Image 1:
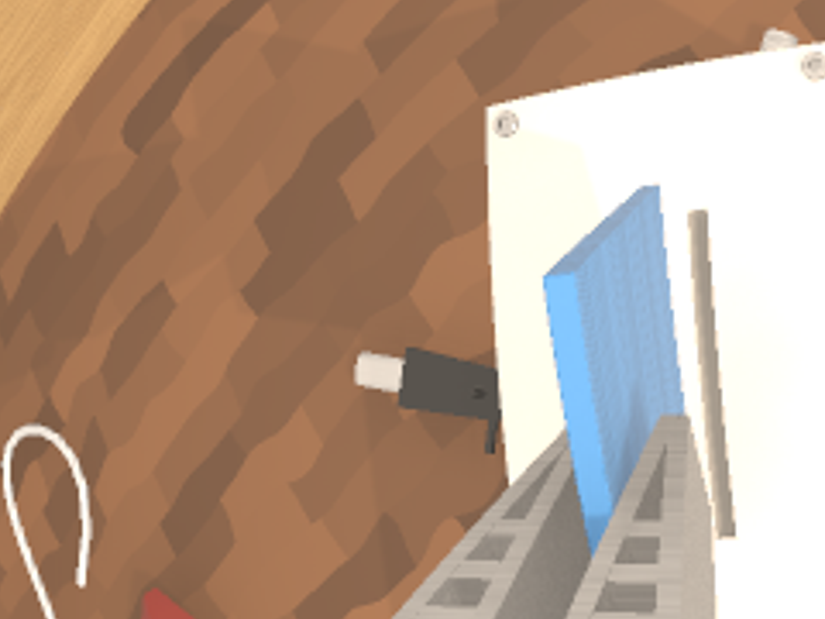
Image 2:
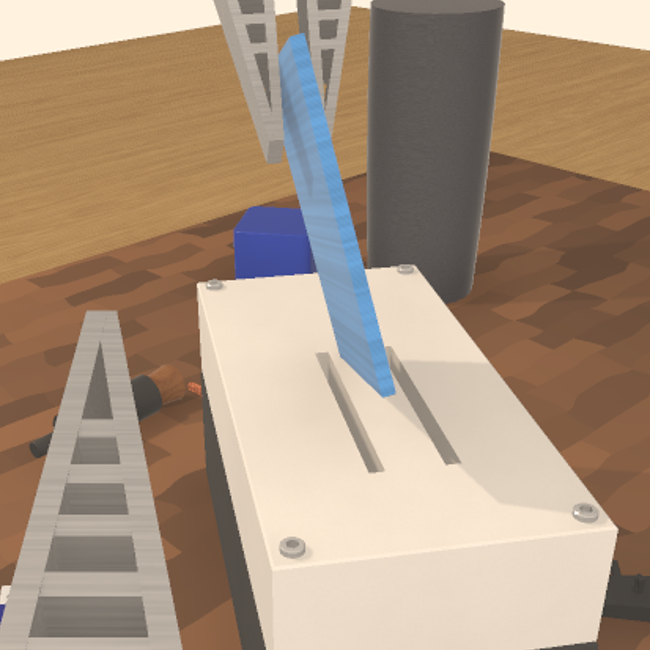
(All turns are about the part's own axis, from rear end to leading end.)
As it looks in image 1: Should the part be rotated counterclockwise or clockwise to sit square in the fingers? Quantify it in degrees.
1° clockwise
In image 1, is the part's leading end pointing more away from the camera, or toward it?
away
